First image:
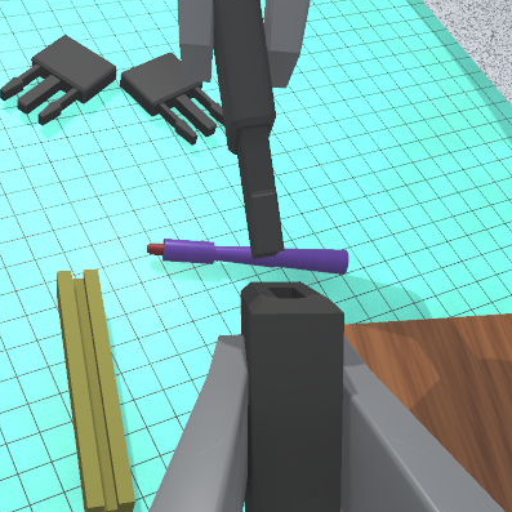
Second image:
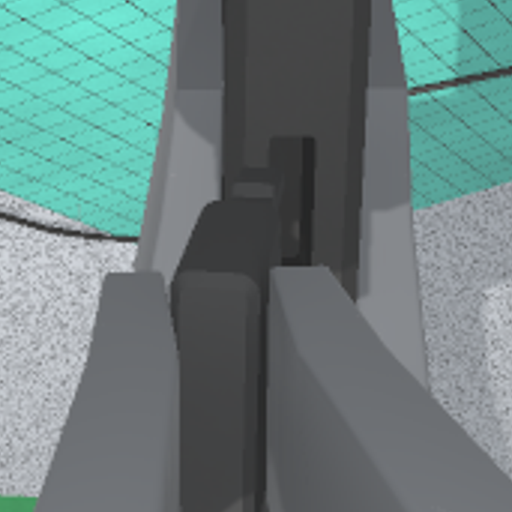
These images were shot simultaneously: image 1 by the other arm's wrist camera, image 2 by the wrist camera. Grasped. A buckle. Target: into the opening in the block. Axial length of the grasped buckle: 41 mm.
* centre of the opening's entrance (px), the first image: [286, 292]
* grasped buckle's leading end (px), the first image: [267, 255]
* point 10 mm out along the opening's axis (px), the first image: [286, 236]
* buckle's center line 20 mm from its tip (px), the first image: [251, 141]
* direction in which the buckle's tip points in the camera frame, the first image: [0.15, 0.98, 0.09]
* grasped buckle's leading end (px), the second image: [260, 261]
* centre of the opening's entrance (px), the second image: [289, 236]
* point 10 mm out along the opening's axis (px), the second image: [294, 275]
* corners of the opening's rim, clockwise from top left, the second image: [269, 135], [316, 135], [309, 332], [264, 332]
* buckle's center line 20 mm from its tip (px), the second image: [238, 332]
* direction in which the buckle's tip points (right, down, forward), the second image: [0.20, -0.35, 0.91]
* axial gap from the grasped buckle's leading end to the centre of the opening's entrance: 7 mm
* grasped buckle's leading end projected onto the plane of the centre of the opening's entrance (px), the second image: [257, 235]
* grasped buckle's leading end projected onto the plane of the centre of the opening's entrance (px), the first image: [267, 292]
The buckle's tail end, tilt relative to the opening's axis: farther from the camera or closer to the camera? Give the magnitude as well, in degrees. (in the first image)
4.0 deg farther
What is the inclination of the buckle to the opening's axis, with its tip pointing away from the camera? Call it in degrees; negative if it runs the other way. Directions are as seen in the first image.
-4.0
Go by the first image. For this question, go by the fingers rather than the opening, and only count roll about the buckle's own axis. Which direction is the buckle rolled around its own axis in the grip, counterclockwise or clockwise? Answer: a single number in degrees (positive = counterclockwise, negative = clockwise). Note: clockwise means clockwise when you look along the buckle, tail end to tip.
-0.8
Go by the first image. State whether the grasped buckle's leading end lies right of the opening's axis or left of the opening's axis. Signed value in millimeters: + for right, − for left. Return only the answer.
-3
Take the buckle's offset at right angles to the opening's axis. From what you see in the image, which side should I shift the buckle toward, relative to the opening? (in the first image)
The right
